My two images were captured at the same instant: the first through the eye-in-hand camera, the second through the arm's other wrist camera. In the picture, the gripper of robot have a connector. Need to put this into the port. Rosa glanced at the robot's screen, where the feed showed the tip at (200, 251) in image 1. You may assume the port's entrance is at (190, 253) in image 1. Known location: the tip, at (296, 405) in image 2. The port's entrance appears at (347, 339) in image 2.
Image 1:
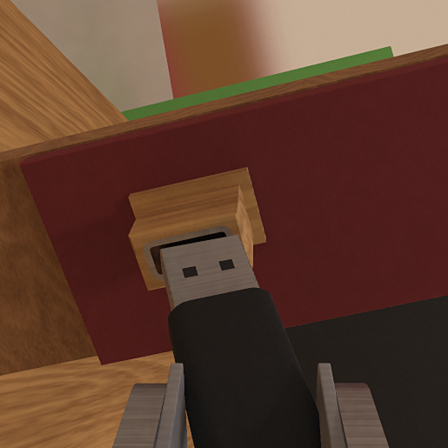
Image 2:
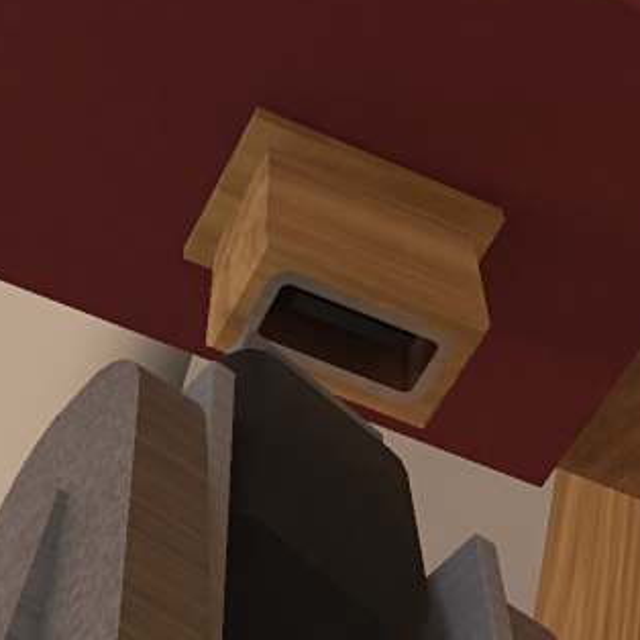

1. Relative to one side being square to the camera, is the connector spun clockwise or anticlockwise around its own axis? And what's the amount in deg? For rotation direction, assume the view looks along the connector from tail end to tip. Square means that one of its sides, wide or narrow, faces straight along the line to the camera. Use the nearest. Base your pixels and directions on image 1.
clockwise, 10.5°

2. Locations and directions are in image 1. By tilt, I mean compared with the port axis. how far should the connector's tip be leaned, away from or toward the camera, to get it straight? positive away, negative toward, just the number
+15.3°

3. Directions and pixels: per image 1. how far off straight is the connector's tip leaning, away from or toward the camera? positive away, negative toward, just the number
-15.3°

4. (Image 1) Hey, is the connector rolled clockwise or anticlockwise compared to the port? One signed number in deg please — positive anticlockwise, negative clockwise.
-12.8

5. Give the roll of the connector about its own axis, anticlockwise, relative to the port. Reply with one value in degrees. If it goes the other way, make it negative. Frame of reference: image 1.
-12.8

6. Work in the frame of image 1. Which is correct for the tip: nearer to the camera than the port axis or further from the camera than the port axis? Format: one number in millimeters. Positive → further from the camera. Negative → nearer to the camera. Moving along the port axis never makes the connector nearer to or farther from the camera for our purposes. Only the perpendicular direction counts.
-4

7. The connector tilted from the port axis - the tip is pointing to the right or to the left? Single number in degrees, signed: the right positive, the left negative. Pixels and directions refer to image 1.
-20.4
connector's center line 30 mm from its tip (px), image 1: (258, 437)
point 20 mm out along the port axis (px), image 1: (175, 324)
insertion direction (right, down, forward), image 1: [0.01, -0.36, 0.93]
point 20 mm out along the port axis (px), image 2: (358, 548)
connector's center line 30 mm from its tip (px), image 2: (279, 569)
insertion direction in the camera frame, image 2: [0.01, -0.42, 0.91]
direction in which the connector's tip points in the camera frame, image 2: [0.04, 0.01, 1.00]
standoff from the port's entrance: 6 mm
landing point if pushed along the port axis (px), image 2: (296, 352)
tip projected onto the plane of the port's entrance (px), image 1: (203, 234)

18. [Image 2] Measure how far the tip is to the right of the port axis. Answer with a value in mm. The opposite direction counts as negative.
-4

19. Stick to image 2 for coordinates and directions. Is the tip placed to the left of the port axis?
yes
